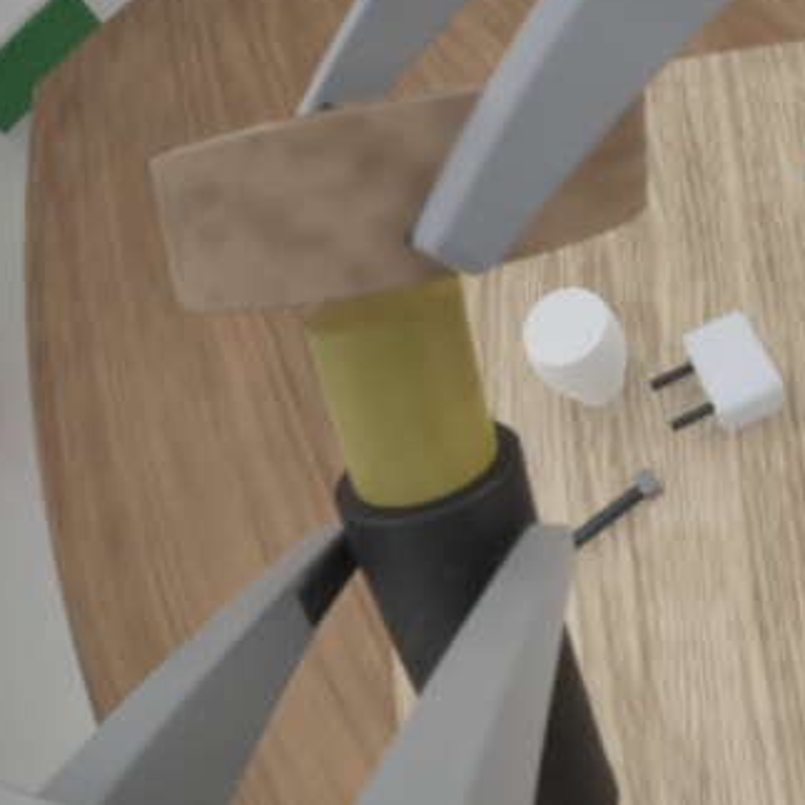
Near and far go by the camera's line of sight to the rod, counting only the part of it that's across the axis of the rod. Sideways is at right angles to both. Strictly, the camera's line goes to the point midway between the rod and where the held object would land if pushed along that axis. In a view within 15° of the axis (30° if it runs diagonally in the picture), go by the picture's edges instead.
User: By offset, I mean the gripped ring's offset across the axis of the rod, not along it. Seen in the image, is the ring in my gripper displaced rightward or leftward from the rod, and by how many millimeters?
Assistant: Rightward, 5.2 mm

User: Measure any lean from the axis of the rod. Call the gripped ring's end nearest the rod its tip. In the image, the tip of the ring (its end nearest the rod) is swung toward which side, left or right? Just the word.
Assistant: left

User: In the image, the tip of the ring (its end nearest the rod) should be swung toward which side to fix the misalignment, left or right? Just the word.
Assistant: right

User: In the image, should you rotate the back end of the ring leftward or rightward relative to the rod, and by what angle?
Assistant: Leftward, 3°
